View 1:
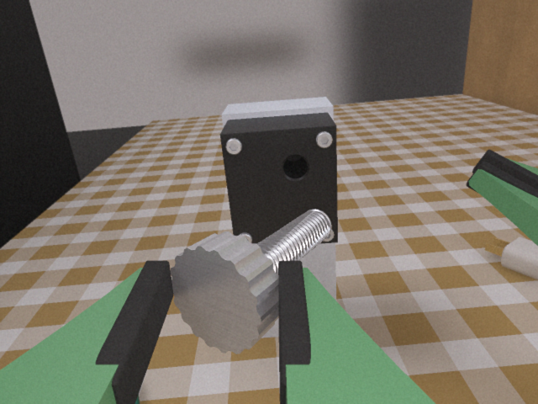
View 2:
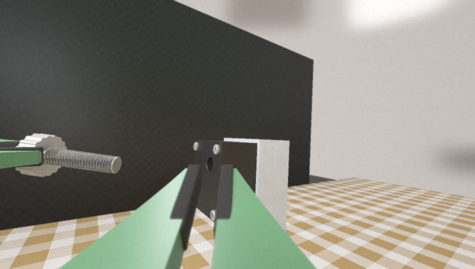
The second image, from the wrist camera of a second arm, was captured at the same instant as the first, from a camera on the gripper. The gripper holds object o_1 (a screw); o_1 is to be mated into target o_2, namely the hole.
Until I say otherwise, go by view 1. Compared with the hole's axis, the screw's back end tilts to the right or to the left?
Left

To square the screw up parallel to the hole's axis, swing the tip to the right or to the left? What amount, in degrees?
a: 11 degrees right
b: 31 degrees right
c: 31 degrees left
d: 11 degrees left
c

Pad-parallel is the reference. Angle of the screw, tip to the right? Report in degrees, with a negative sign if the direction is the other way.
32

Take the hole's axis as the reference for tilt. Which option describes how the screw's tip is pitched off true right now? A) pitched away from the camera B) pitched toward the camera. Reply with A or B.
A

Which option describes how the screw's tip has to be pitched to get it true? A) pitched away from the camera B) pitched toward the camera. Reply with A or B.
B

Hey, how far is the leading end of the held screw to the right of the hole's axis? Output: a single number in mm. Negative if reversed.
4.0

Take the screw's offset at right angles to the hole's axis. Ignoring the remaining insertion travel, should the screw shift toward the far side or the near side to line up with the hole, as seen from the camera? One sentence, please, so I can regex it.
It should shift toward the far side.

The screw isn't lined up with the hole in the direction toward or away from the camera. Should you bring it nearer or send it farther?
Farther
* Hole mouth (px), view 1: [295, 167]
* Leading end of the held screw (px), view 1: [317, 224]
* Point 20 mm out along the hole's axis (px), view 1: [297, 183]
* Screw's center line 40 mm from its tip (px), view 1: [235, 284]
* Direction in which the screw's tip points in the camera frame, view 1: [0.53, -0.28, 0.80]
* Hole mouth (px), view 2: [209, 164]
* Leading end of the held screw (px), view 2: [117, 165]
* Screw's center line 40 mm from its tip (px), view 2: [48, 155]
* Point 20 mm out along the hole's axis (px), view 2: [183, 165]
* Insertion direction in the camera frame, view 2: [0.84, 0.05, 0.54]
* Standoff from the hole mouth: 60.2 mm
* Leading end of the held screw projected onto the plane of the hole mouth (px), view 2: [211, 162]
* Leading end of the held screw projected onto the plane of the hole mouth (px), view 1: [304, 163]

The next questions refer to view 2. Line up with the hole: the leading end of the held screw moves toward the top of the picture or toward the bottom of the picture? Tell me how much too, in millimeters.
Down, 1.3 mm

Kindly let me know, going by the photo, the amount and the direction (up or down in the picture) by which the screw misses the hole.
Up, 1.3 mm
